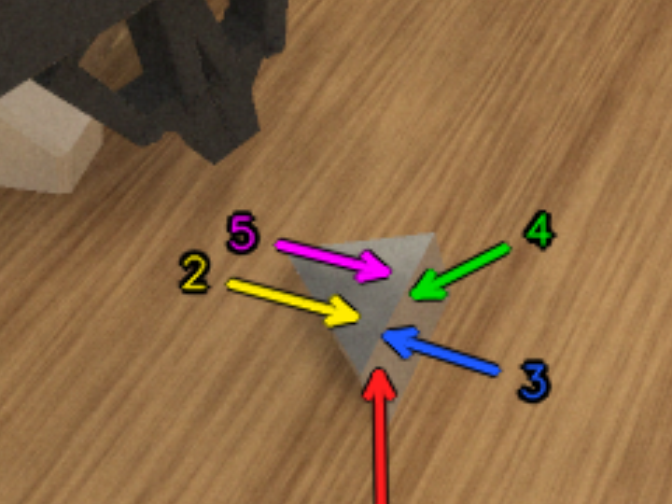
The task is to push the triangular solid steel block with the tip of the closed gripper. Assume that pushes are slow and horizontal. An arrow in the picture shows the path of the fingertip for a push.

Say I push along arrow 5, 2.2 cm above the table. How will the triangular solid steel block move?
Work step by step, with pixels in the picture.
The push goes from (279, 244) to (384, 271).
In the picture, it goes mostly right.
The center of mass is at (373, 313). Projected to the push's height, it's at (370, 305).
The push's line passes above the center of mass.
Pushing right, above the center of mass, turns it clockwise.
Answer: It slides, and turns clockwise by about 15° (seen from above).
